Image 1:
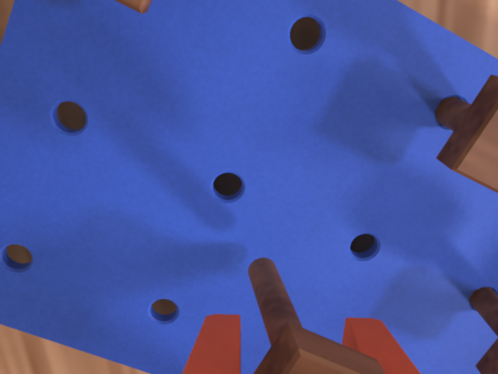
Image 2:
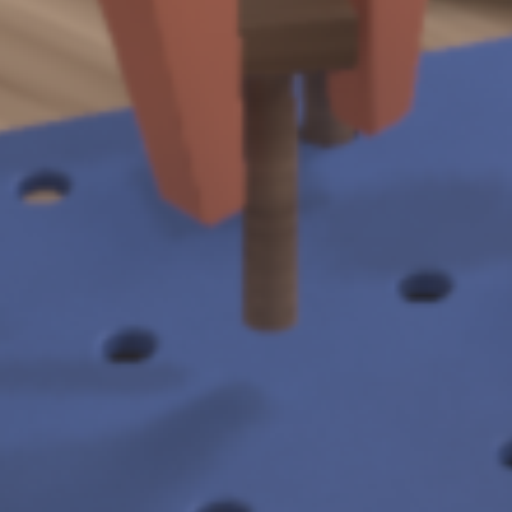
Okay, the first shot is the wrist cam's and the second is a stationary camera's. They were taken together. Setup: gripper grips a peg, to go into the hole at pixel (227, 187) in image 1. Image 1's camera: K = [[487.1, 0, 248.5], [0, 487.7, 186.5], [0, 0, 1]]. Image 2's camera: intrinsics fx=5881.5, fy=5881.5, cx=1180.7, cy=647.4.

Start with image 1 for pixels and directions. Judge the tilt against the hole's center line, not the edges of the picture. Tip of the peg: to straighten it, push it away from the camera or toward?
Toward

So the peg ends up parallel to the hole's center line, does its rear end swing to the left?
yes

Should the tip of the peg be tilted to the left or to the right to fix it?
The tip should be tilted to the right.

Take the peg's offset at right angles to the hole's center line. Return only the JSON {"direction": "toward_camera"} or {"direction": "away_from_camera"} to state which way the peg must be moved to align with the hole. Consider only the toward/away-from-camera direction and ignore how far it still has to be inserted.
{"direction": "toward_camera"}

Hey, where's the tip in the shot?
(262, 270)

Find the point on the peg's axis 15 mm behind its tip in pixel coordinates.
(278, 314)

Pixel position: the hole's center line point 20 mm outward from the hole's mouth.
(230, 234)

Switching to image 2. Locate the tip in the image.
(270, 319)

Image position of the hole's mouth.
(127, 344)

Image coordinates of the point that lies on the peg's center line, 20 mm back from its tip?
(268, 143)

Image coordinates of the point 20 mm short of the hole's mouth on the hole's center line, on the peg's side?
(116, 181)

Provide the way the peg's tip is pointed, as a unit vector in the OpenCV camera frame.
[-0.07, 0.85, 0.52]

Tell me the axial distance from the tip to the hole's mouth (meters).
0.007

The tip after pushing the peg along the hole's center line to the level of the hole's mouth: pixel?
(273, 375)

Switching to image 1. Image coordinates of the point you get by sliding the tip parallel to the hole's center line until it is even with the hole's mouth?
(259, 252)
